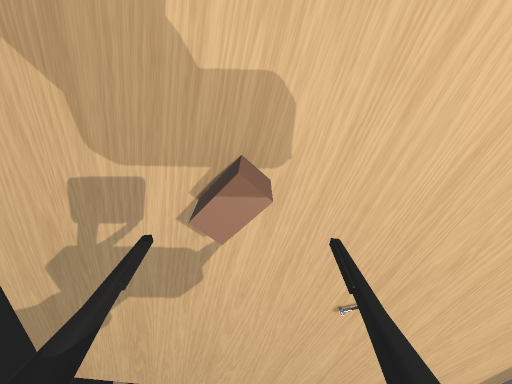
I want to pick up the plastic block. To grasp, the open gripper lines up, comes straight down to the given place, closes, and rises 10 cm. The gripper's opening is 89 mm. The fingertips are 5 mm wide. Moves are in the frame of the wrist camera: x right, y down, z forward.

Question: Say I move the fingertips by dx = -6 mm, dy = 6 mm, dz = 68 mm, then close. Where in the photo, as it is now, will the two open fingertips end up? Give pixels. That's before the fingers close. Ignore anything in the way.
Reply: [185, 227] and [293, 229]

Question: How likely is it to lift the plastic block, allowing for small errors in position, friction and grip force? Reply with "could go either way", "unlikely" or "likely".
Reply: unlikely
